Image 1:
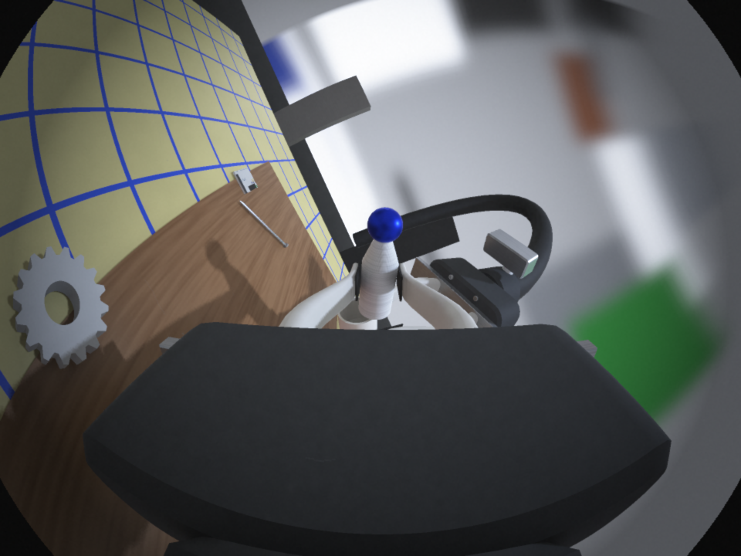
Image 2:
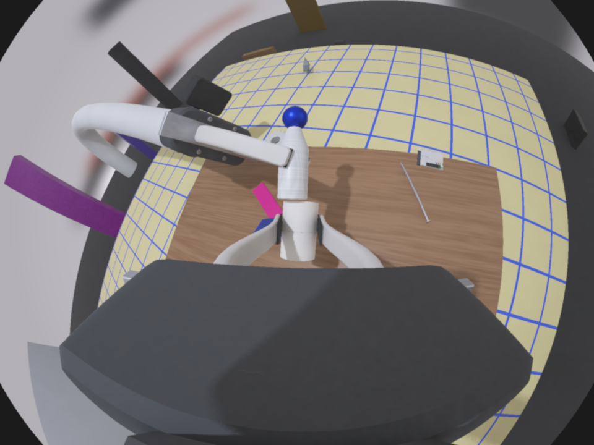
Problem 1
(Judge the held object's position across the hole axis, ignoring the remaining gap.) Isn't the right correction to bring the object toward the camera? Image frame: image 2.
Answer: No

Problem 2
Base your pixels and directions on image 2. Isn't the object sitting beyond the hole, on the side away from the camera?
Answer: No

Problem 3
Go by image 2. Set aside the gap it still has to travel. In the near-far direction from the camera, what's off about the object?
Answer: It's too near the camera.

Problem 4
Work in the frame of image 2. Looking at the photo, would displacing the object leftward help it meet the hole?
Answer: No

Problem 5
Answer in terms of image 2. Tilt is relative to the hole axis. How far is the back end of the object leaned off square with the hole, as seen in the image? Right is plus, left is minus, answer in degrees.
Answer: -2°

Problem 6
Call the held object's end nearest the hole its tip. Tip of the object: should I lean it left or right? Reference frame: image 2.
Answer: Left.

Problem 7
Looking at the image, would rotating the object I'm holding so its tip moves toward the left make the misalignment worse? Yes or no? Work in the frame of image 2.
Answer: No

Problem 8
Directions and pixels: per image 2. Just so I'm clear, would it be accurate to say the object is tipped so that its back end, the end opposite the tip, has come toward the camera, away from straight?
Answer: Yes

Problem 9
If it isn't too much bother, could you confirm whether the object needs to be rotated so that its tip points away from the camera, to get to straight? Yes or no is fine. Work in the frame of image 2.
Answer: No

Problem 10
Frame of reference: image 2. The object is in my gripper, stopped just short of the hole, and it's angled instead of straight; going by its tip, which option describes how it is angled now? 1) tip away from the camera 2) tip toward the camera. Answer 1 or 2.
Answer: 1
